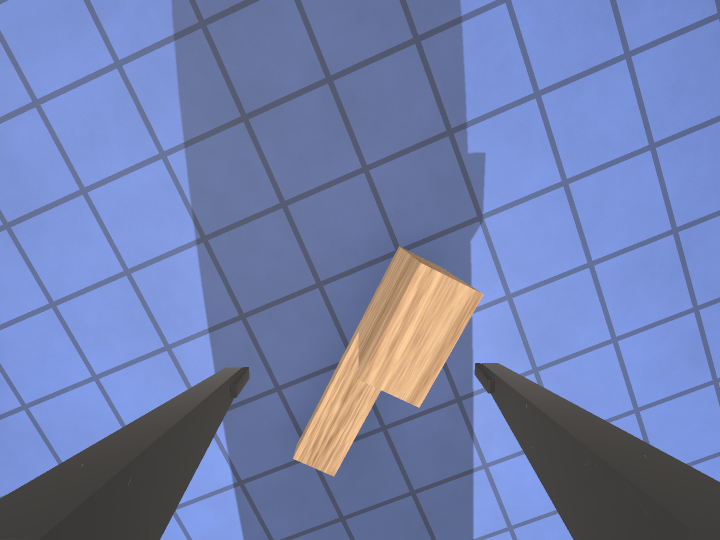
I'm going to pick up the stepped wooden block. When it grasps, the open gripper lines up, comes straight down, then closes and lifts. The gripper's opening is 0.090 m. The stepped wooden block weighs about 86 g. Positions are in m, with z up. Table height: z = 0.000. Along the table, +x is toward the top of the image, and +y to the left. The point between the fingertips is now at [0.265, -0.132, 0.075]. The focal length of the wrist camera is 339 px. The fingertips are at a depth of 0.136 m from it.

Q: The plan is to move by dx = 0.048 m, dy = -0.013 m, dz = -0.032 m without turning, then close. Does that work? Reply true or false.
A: false
